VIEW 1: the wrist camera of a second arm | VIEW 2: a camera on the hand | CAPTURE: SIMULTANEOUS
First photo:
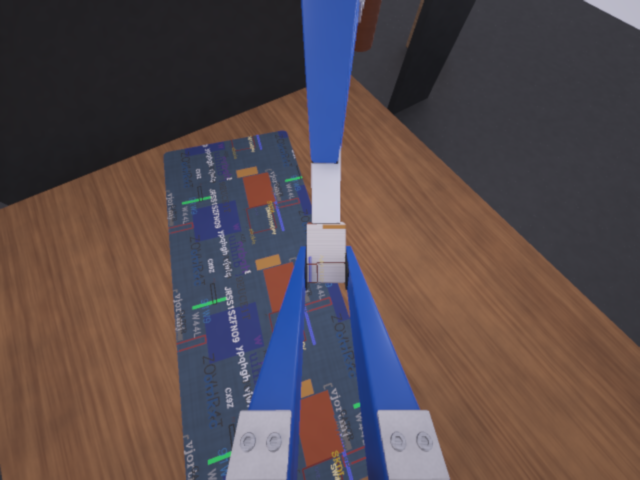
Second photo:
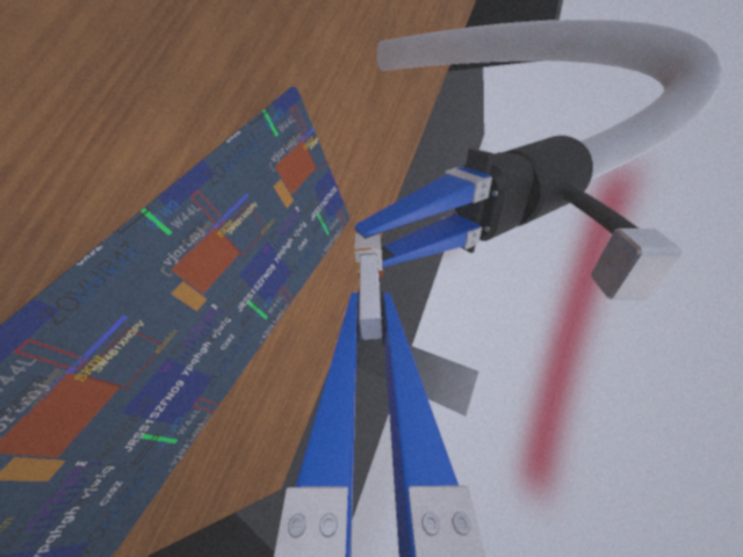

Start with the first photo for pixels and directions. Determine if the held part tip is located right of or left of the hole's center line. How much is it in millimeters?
0.0 mm
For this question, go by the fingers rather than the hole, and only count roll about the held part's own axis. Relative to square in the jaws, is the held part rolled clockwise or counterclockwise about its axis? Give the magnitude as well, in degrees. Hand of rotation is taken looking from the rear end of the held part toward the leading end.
counterclockwise, 6°
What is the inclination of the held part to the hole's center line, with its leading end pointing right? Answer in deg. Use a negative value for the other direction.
0
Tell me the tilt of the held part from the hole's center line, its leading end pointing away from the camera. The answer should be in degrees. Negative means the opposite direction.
0
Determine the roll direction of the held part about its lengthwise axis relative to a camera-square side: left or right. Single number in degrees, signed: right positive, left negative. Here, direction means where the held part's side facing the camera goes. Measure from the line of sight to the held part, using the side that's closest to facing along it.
2
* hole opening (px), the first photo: (325, 223)
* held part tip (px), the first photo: (325, 223)
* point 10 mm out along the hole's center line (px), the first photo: (325, 208)
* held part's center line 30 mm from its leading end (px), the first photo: (325, 177)
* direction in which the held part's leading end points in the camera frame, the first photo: [0.00, 0.99, 0.14]
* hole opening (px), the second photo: (369, 264)
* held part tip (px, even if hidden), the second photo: (369, 264)
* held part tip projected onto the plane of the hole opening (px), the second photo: (369, 264)
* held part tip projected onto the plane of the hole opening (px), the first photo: (325, 223)
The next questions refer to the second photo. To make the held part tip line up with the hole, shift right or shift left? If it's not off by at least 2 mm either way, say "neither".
neither
